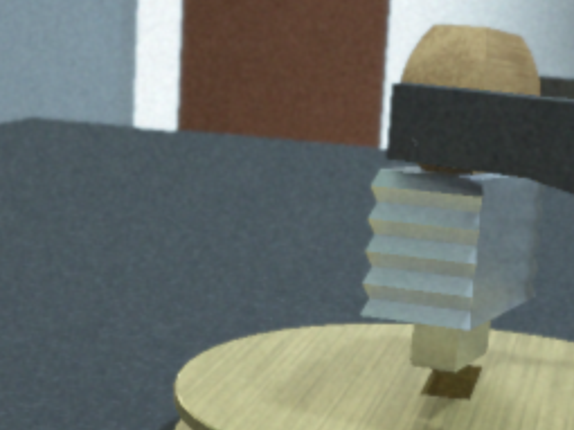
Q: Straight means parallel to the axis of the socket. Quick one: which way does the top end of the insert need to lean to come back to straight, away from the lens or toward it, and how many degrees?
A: Toward the lens, 4.4°
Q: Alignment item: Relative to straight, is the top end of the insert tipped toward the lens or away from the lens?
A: The top end is tipped 4.4° away from the lens.
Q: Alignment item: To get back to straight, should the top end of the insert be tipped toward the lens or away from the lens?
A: The top end should be tipped 4.4° toward the lens.
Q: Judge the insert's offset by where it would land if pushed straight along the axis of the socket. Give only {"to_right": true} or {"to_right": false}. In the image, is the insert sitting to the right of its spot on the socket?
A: {"to_right": false}
